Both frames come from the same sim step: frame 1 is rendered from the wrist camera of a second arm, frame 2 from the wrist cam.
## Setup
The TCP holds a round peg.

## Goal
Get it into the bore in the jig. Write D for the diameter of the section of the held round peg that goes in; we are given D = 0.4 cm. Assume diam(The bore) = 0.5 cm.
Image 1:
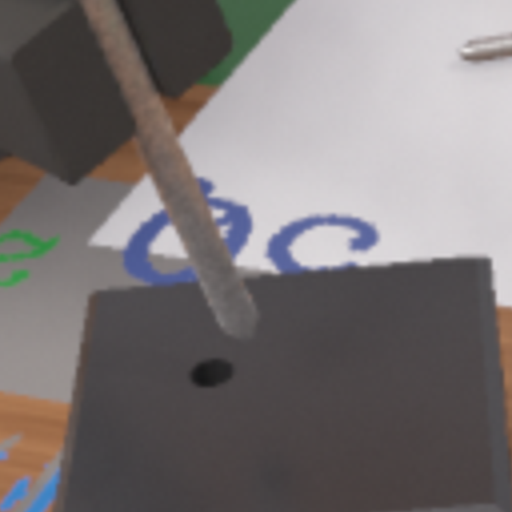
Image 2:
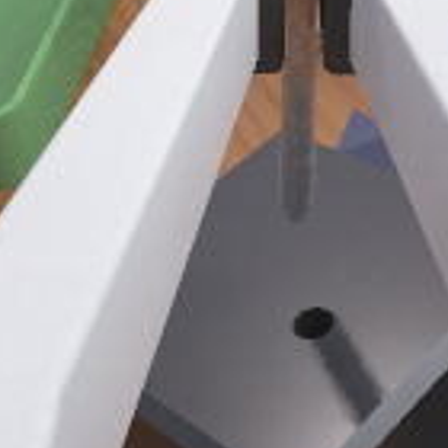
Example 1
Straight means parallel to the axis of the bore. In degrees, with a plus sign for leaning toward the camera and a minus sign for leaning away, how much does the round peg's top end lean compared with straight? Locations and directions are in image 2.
+2°
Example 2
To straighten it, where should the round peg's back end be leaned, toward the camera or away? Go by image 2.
It should be leaned away from the camera.
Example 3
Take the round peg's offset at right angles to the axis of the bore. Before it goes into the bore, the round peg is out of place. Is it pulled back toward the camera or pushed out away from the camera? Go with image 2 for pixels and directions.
Pushed out
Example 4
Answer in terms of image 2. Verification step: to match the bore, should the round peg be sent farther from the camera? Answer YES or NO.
NO
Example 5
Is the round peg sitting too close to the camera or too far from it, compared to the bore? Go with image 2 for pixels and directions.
Too far
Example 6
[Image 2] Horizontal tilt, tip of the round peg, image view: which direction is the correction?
Right
